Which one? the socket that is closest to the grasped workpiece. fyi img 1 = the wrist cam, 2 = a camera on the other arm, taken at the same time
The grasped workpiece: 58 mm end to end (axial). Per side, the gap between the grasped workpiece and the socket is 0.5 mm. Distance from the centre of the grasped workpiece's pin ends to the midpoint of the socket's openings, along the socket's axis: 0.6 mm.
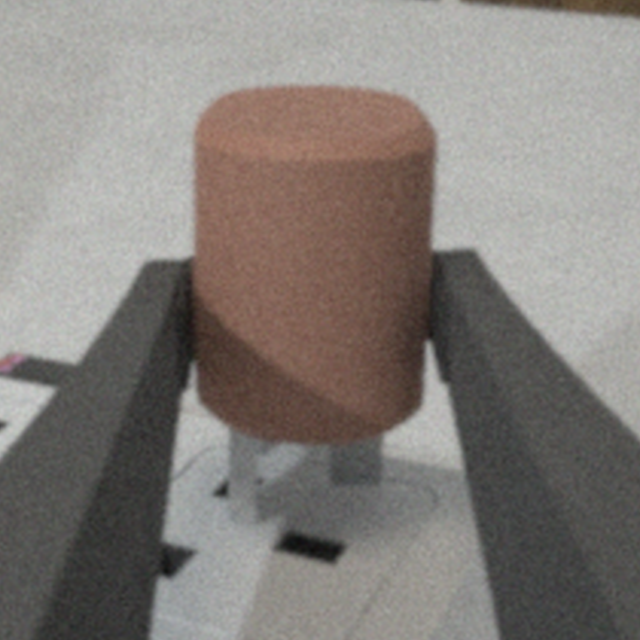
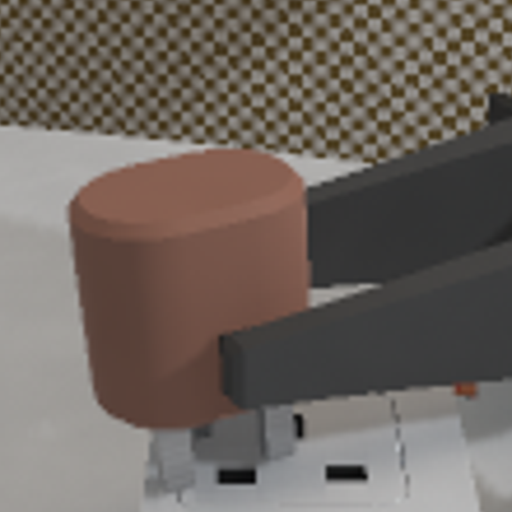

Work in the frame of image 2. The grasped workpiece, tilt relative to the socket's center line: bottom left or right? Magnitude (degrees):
Right, 2°
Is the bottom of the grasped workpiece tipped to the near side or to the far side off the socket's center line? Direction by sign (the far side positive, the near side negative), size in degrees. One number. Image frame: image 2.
-1
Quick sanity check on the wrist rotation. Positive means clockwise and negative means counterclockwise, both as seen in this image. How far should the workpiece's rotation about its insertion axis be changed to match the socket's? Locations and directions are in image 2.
24°
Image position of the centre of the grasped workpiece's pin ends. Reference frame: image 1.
(306, 479)
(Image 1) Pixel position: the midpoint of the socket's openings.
(262, 535)
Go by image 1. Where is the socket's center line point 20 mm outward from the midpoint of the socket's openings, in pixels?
(258, 411)
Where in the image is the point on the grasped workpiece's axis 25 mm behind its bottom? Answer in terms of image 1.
(309, 329)
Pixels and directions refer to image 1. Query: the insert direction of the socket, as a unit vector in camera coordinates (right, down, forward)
[0.03, 0.95, 0.32]
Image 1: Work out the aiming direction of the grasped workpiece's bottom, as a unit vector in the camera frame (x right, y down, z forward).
[0.00, 0.95, 0.30]
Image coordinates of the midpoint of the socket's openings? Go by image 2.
(290, 447)
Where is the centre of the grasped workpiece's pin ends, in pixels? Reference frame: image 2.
(210, 447)
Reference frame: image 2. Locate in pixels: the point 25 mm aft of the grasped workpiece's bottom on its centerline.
(199, 341)
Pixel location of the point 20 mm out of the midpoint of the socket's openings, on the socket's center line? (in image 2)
(289, 364)
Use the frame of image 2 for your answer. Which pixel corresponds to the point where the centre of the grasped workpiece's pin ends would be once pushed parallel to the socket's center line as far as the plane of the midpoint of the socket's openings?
(210, 449)
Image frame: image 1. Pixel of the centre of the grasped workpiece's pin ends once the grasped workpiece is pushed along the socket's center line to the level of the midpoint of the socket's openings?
(306, 482)
